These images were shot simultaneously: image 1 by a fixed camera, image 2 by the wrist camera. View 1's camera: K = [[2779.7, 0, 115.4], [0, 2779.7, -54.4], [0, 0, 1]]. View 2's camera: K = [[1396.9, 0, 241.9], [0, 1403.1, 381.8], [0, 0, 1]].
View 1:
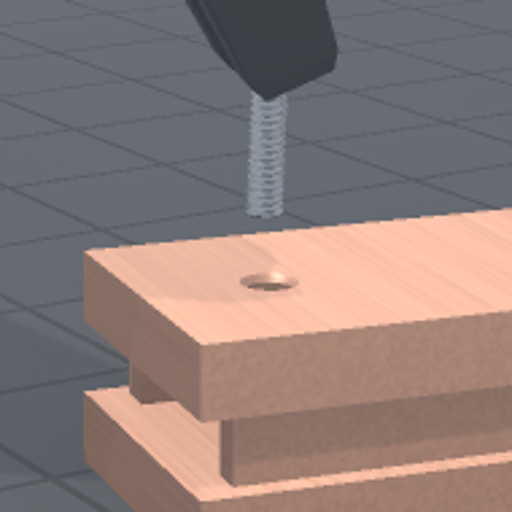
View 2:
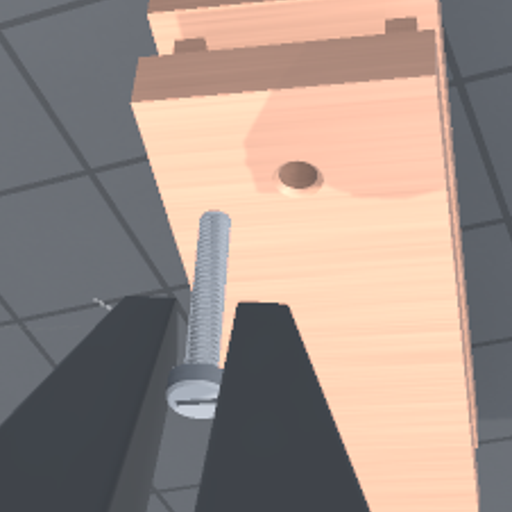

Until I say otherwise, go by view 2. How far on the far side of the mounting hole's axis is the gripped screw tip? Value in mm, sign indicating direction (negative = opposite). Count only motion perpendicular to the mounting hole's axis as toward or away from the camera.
-1.6
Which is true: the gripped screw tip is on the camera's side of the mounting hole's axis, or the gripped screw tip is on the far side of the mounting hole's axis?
Camera's side
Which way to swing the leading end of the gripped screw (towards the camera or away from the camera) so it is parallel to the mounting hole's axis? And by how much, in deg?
Away, 2.1°
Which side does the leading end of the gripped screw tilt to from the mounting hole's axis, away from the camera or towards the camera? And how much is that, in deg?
Towards, 2.1°
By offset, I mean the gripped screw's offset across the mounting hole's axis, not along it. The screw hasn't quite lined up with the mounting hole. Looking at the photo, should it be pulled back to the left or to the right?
It should be pulled back to the right.
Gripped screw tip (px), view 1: x=264, y=214
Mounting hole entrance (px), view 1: x=269, y=281
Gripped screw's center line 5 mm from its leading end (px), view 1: x=266, y=152
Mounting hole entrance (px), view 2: x=297, y=179
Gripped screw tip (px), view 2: x=215, y=219
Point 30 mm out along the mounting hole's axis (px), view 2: x=278, y=438
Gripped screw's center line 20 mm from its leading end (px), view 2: x=198, y=401
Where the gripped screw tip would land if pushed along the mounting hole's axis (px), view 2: x=222, y=160
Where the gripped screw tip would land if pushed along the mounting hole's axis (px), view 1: x=263, y=308
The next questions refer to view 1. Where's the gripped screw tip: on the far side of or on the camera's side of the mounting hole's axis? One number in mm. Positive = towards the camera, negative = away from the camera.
7.5
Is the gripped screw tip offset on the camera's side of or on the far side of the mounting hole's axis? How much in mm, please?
Camera's side, 7.5 mm
